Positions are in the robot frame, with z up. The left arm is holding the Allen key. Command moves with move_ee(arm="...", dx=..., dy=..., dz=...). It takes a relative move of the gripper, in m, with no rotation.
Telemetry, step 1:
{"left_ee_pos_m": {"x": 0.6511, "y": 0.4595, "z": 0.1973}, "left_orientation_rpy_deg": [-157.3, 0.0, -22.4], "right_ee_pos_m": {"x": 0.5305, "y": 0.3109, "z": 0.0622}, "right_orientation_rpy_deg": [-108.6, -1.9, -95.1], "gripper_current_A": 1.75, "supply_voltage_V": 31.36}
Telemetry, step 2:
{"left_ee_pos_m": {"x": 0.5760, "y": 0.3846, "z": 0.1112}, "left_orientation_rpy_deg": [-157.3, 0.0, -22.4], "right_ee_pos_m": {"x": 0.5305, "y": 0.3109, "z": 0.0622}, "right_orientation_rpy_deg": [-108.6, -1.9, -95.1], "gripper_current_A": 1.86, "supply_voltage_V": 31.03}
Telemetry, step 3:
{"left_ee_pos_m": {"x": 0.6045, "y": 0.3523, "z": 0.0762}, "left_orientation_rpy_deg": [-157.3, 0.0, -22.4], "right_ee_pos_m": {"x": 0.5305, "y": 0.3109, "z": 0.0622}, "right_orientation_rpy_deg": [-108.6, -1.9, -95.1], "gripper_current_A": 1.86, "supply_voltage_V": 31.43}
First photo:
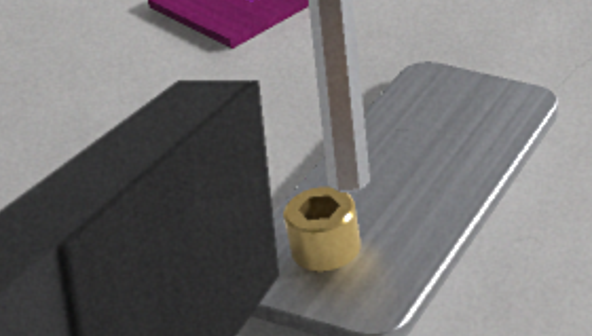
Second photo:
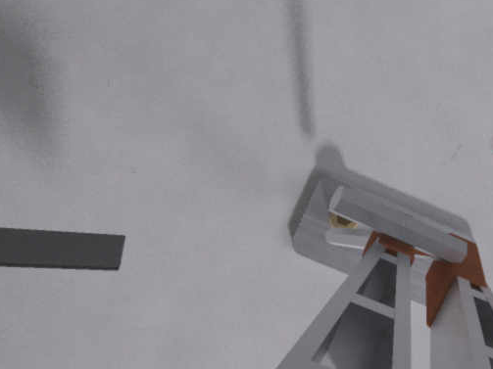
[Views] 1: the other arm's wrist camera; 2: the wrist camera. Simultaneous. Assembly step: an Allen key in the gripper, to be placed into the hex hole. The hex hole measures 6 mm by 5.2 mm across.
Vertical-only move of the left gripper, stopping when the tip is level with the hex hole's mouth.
move_ee(arm="left", dx=0.0000, dy=0.0000, dz=-0.0073)
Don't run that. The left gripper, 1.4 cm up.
move_ee(arm="left", dx=0.0000, dy=0.0000, dz=0.0140)
